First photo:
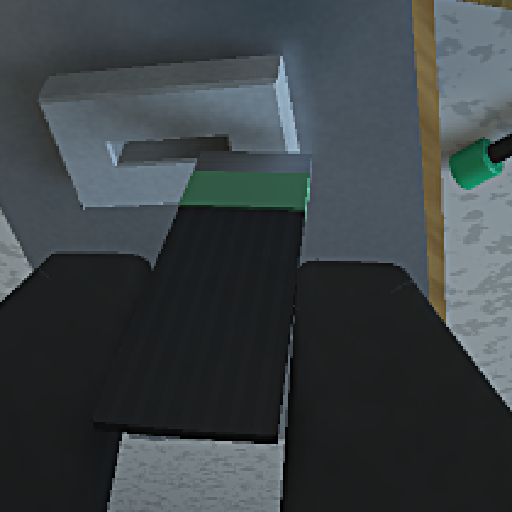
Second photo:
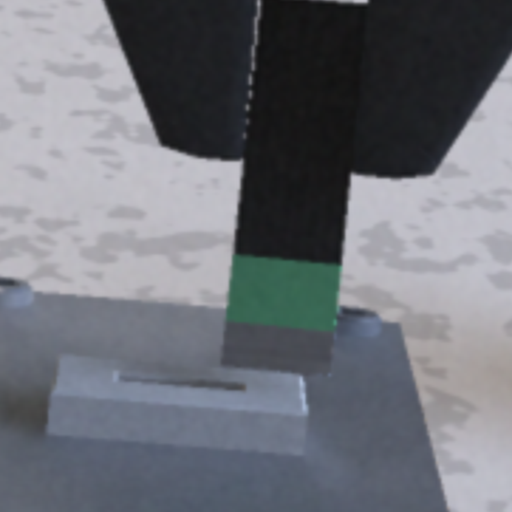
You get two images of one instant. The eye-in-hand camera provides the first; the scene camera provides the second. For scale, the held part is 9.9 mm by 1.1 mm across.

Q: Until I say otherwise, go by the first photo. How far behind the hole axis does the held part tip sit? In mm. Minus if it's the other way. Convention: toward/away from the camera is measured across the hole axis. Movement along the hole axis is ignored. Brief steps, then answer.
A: The first photo: tip at (256, 157), hole at (169, 151)
The second photo: tip at (275, 370), hole at (179, 381)
Let g be the gap along the axis, d the offset away from the first photo's camera, and s the offset to the right in the first photo
s ≈ 7.9 mm
In the first photo it looks -1.6 mm out along the axis: 0.67 g + 0.74 d - 0.06 s = -1.6
In the second photo it looks 1.7 mm out along the axis: 0.97 g - 0.22 d - 0.08 s = 1.7
Solving: g = 1.7 mm, d = -3.1 mm
Answer: -3.1

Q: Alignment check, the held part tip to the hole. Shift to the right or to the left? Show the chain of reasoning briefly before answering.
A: Tip at (256, 157), hole at (169, 151)
Gap along the axis ≈ 1.7 mm
Pushed straight in, it lands at (258, 145)
Its miss has a component of 85.9 px to the right
Scale that way ≈ 10.87 px/mm
Offset = 85.9 / 10.87 = 7.9 mm
Answer: left

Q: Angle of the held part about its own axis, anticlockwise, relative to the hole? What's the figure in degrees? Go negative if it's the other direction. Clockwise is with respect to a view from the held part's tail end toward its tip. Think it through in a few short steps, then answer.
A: Across its tip, its midline runs from (202, 156) to (312, 158)
Matched to the hole, that would run from (202, 161) to (311, 153)
So it's rolled about 7° clockwise
Answer: -7

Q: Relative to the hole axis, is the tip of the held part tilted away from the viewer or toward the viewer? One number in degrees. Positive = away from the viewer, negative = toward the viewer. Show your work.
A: If it were straight, the held part would be seen about 41° from end-on
It's seen about 26° from end-on
Its tail end leans 41 - 26 = 15° toward the viewer, so its tip points away from the viewer
Answer: +15

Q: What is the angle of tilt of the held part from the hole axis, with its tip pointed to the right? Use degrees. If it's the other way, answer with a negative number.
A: +4

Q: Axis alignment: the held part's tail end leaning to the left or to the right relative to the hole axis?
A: left

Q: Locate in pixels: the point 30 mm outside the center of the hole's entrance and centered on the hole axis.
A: (95, 437)

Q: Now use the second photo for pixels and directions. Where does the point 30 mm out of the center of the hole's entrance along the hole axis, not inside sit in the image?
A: (210, 53)

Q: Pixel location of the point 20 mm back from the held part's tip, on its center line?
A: (298, 151)

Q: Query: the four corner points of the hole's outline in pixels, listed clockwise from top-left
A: (117, 373), (242, 383), (242, 390), (117, 379)

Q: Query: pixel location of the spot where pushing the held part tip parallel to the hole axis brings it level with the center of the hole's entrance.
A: (273, 389)

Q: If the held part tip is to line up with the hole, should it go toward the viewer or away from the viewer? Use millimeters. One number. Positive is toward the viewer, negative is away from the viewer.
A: +0.3
